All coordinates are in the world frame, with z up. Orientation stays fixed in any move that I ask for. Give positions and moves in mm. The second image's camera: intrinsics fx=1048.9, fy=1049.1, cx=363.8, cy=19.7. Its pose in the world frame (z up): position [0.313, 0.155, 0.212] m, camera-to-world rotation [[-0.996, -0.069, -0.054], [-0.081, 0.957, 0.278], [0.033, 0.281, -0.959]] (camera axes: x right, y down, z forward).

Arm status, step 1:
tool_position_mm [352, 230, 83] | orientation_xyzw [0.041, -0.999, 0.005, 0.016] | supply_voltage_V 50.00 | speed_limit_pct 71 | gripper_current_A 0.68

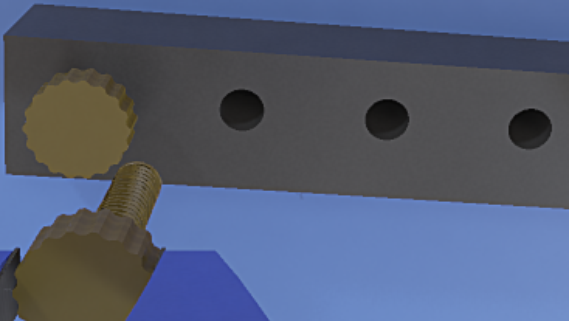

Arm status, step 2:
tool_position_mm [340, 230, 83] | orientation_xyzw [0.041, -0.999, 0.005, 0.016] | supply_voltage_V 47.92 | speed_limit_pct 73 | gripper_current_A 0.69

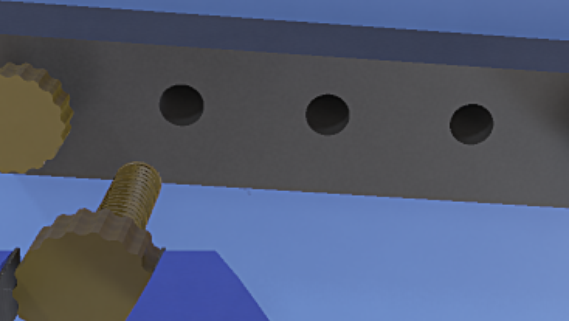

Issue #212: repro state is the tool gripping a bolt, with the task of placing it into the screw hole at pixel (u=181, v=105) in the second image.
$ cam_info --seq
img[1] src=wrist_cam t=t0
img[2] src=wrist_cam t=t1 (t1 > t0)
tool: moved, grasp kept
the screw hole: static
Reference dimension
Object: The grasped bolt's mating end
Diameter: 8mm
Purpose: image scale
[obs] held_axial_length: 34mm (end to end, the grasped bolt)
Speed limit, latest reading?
73%
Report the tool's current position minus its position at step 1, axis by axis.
[-12, 0, 0]
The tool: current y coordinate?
230
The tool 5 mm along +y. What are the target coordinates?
[340, 235, 83]
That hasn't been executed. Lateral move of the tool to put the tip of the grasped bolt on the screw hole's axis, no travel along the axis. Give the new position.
[338, 229, 83]
